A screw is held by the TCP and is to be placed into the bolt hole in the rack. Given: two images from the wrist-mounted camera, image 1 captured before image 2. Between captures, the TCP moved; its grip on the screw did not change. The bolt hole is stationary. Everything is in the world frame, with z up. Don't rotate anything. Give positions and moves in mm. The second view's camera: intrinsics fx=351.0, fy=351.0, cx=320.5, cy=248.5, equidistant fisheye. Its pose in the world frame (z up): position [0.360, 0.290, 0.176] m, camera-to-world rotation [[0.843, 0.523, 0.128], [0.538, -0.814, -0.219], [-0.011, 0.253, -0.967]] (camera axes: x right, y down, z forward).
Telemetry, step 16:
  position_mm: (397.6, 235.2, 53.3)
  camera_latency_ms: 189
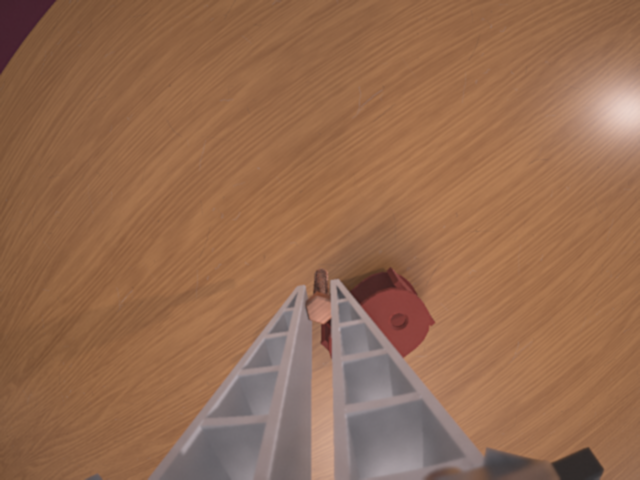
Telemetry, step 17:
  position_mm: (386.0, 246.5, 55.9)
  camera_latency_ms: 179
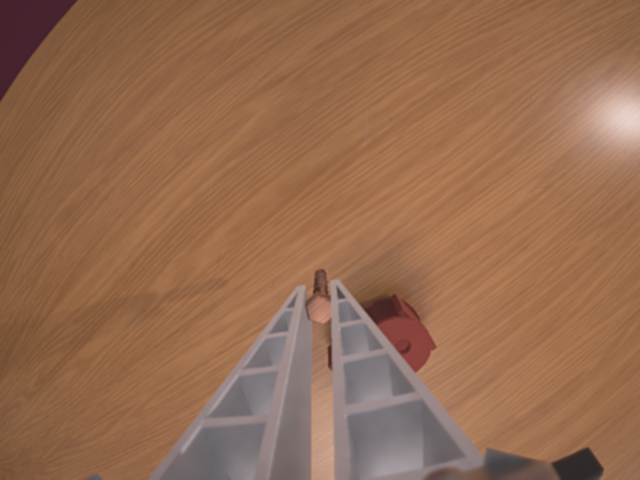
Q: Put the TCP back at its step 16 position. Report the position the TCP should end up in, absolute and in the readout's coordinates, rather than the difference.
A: (397.6, 235.2, 53.3)
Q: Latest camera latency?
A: 179 ms
